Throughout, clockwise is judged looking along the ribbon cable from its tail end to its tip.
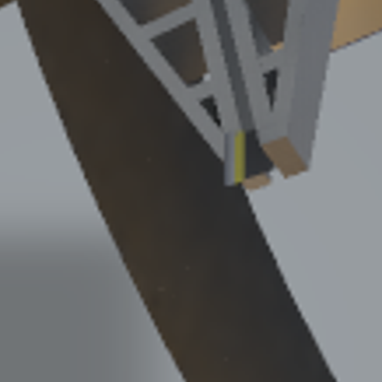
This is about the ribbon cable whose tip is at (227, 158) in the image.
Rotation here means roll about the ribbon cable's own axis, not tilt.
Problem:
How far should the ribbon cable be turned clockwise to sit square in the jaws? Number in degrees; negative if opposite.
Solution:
20
